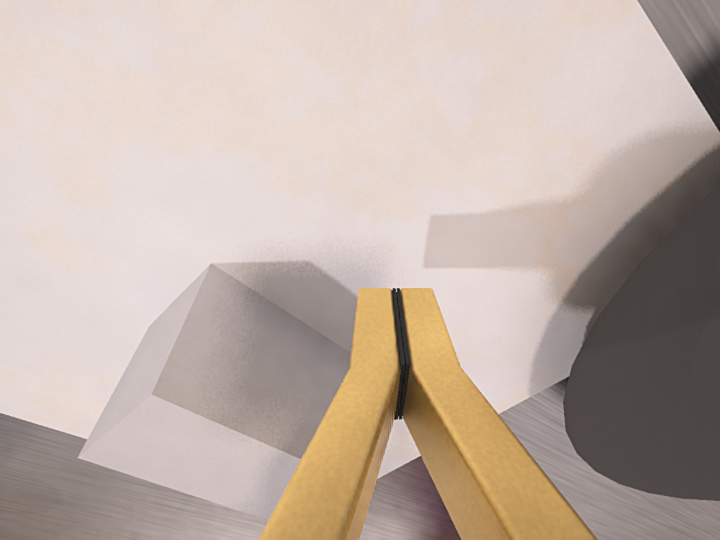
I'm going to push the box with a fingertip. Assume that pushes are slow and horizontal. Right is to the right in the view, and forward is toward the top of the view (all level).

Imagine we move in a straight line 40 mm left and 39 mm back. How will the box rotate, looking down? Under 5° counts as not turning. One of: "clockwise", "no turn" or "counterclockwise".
no turn

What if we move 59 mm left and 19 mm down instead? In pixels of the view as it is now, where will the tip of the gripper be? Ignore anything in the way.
(177, 270)

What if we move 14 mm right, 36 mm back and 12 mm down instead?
(426, 367)

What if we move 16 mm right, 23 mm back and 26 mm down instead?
(432, 307)

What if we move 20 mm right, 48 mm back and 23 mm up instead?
(463, 499)

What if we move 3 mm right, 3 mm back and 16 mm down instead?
(398, 284)
